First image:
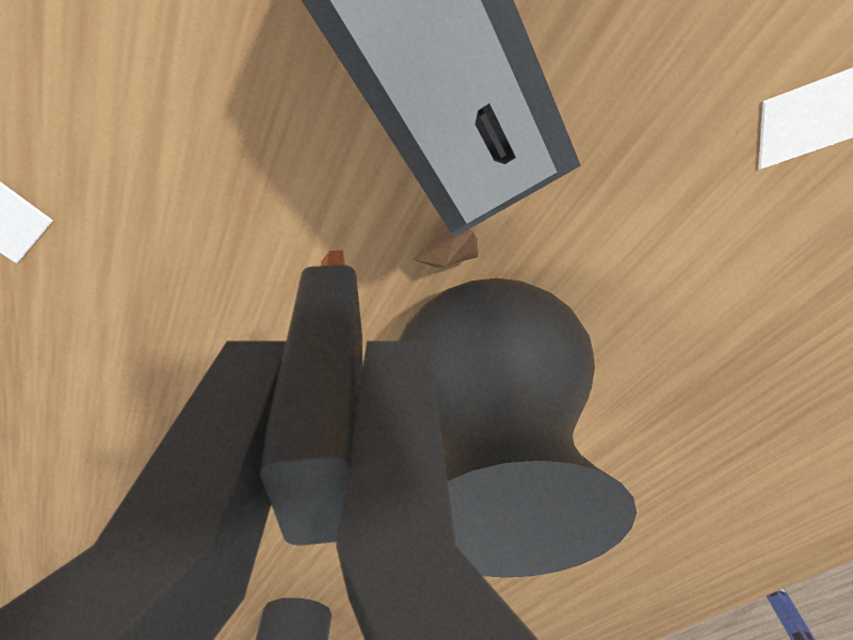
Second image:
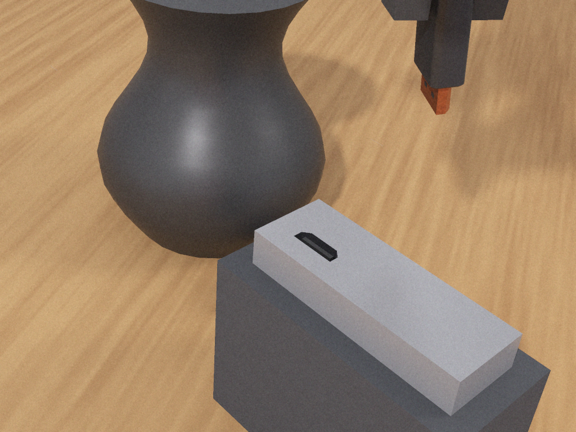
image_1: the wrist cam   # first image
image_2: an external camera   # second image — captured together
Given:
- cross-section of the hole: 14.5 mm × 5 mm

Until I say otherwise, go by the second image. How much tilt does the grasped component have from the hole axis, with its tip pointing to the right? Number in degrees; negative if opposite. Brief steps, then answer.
Tip at (435, 101)
20 mm back along its center line: (441, 36)
If it were straight, that would be at (449, 35)
The difference has a component of 7.1 px to the left
At about 3.79 px/mm, that's 7.1 / 3.79 = 1.9 mm
Its tail end leans asin(1.9 / 20) = 5° that way, so its tip points to the right
So: 5
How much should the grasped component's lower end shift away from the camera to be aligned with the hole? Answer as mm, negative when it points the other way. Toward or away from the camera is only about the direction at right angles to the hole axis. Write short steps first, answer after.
The second image: tip at (435, 101), hole at (317, 245)
The first image: tip at (335, 281), hole at (493, 137)
Let g be the gap along the axis, d the offset away from the second image's camera, and s the offset to the right in the second image
s ≈ 25.9 mm
In the second image it looks 44.0 mm out along the axis: 0.79 g + 0.61 d - 0.04 s = 44.0
In the first image it looks -39.7 mm across the axis (right is positive): -0.79 d - 0.61 s = -39.7
Solving: g = 33.6 mm, d = 30.3 mm
So: -30.3
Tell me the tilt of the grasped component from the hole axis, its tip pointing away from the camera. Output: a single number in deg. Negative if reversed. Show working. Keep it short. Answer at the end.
Tip at (435, 101)
20 mm back along its center line: (441, 36)
If it were straight, that would be at (449, 35)
The difference has a component of 1.5 px nearer to the camera
At about 1.51 px/mm, that's 1.5 / 1.51 = 1.0 mm
Its tail end leans asin(1.0 / 20) = 3° that way, so its tip points further from the camera
So: 3
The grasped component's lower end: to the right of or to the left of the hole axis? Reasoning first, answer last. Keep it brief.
Tip at (435, 101), hole at (317, 245)
Gap along the axis ≈ 33.8 mm
Pushed straight in, it lands at (416, 199)
Its miss has a component of 89.3 px to the right
Scale that way ≈ 3.44 px/mm
Offset = 89.3 / 3.44 = 26.0 mm
So: right
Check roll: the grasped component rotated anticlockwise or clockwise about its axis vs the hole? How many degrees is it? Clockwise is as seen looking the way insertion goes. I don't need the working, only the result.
clockwise, 32 deg
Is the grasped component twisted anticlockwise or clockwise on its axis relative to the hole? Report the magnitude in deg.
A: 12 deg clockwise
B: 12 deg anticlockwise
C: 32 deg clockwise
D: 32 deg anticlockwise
C
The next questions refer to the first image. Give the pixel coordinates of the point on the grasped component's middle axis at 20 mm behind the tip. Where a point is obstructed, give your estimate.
(330, 342)
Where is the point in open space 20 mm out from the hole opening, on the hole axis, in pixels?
(507, 163)
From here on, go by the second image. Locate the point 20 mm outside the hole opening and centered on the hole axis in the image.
(325, 186)
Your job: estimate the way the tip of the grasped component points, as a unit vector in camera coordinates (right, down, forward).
[0.03, 0.79, 0.62]
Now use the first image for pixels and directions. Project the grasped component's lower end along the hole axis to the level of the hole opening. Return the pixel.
(355, 213)
